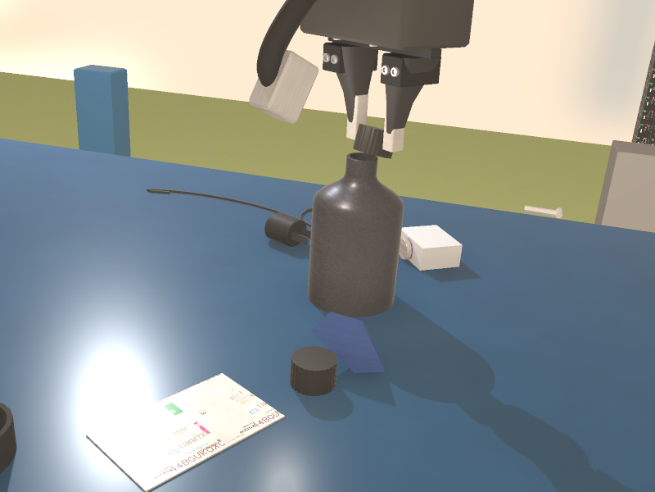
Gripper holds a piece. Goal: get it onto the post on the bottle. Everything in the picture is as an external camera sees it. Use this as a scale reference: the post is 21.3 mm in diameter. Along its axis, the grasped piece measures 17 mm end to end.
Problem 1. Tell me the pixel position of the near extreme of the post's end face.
(361, 160)
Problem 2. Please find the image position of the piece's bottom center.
(372, 153)
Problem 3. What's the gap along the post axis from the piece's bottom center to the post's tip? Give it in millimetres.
3.6 mm
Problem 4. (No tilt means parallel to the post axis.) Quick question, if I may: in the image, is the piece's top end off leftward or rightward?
It is off 10° rightward.
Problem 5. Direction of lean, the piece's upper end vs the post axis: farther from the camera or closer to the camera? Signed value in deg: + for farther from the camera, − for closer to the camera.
+11
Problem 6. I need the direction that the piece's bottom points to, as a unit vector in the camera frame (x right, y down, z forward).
[-0.25, 0.95, 0.20]
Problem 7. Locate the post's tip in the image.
(362, 156)
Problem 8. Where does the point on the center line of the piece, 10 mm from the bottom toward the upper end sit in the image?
(376, 138)
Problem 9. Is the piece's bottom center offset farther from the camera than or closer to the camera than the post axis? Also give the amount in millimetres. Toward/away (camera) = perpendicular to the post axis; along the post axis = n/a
Unclear from this view: probably between 7.0 mm closer and 4.0 mm farther. A closer look or another angle would help.
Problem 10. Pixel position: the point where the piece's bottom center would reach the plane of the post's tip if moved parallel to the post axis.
(371, 158)
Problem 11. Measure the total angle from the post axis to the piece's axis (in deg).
15
